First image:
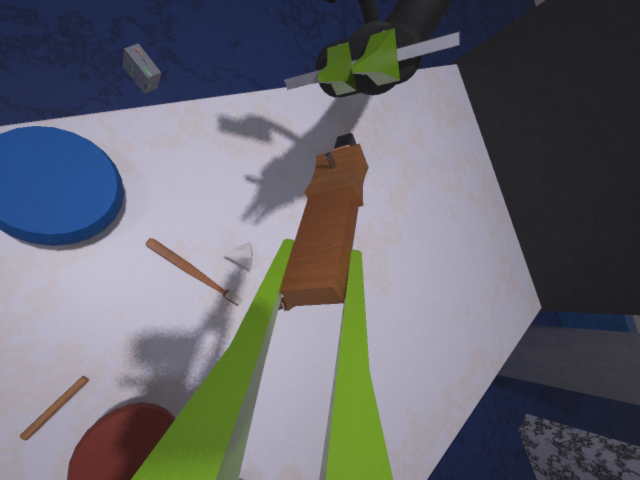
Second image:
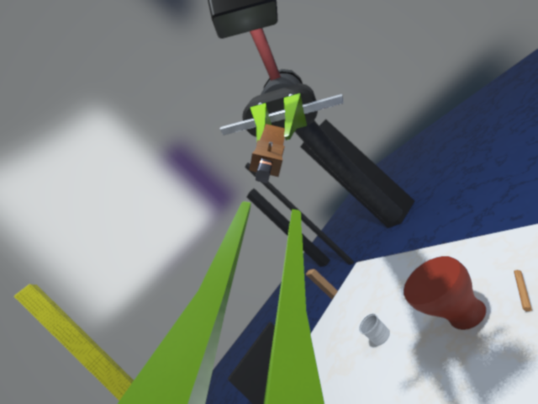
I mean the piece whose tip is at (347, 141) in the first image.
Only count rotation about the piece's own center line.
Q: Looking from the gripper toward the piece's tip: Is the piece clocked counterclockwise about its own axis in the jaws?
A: Yes
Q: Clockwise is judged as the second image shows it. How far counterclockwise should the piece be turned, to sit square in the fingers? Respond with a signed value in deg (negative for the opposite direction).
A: +27
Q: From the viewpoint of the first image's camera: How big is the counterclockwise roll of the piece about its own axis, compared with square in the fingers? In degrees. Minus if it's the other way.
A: +27
